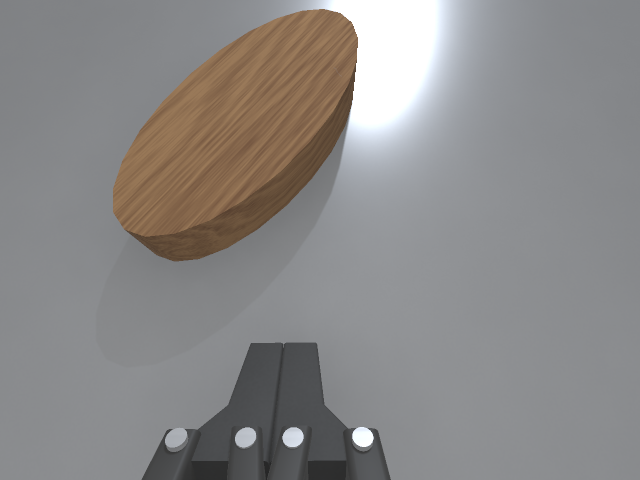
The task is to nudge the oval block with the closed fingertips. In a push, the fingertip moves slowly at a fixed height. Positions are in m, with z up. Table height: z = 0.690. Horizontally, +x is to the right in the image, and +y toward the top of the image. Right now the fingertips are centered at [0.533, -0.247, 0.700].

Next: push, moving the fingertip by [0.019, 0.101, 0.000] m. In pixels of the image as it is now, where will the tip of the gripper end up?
[340, 102]

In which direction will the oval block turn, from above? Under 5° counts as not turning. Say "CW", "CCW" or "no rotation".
CCW

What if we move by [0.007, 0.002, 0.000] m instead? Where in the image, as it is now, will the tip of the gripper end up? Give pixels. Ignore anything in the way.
[307, 353]

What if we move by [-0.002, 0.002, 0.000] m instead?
[277, 352]

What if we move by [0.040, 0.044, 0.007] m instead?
[406, 220]
